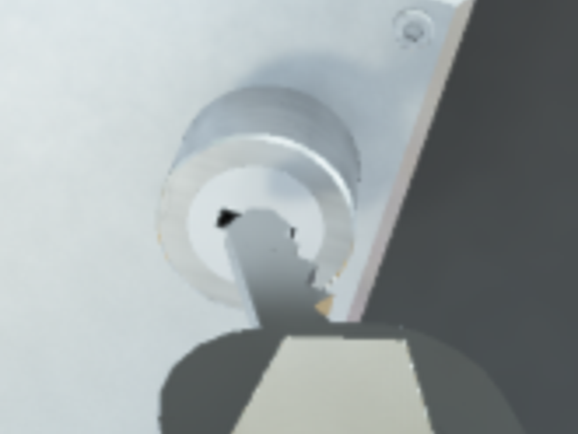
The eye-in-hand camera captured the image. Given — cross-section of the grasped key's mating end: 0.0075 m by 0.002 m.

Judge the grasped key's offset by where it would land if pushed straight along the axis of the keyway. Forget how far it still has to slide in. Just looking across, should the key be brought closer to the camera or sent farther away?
farther away
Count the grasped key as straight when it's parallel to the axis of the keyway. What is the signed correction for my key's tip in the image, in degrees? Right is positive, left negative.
19°
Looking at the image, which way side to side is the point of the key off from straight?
Left
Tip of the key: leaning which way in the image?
Left
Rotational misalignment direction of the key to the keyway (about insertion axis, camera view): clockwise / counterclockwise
counterclockwise
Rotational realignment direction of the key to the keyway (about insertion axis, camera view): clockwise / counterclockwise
clockwise
